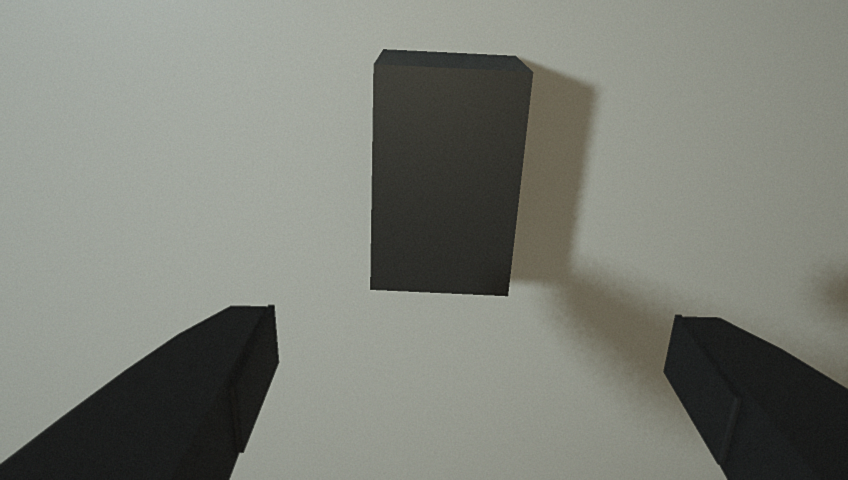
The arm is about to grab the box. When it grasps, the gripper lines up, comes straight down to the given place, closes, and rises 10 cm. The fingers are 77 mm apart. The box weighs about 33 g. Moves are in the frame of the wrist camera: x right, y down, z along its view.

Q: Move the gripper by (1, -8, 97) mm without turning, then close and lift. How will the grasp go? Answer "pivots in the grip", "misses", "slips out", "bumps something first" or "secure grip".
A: secure grip

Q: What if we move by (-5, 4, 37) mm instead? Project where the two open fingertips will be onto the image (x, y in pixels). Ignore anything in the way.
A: (291, 328) and (591, 335)
